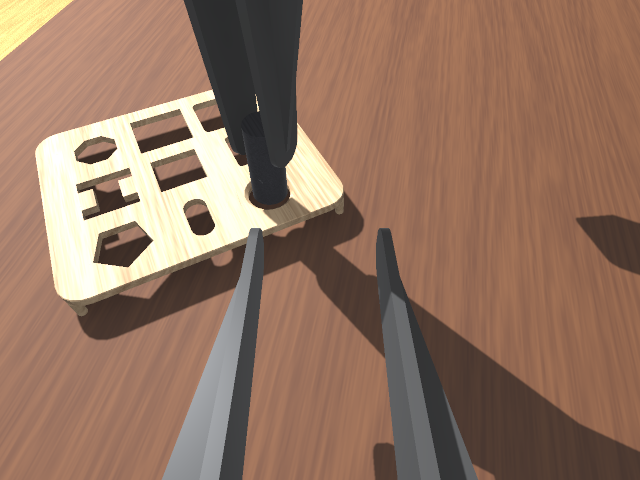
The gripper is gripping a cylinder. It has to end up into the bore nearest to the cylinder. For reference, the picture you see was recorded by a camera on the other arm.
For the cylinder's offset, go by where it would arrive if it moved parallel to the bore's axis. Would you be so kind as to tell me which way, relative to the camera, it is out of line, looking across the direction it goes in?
Toward the camera
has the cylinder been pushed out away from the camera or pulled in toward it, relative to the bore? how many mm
pulled in toward the camera, 6.4 mm
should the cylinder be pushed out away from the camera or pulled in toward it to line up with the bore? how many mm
pushed out away from the camera, 6.4 mm
